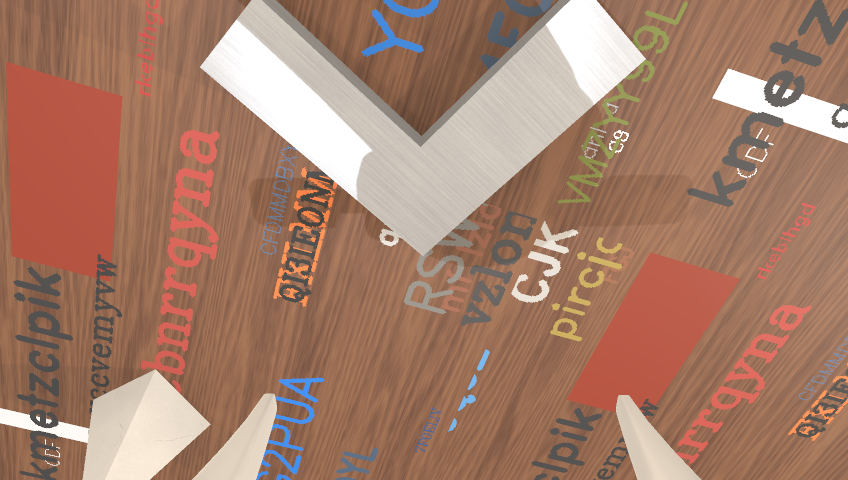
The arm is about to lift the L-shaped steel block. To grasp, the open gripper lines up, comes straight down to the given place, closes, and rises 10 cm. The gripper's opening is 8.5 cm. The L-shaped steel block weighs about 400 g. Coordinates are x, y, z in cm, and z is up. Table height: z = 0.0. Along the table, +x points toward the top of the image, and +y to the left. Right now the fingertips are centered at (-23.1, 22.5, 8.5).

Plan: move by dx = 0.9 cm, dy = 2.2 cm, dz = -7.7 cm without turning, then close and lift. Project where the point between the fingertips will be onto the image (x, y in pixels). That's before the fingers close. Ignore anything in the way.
(382, 225)

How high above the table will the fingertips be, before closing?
0.7 cm

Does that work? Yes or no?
No

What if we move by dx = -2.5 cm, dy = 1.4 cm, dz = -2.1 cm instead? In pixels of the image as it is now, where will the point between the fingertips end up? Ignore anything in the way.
(396, 414)

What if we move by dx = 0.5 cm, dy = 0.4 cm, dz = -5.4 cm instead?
(431, 272)

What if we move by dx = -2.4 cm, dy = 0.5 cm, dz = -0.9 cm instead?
(426, 442)
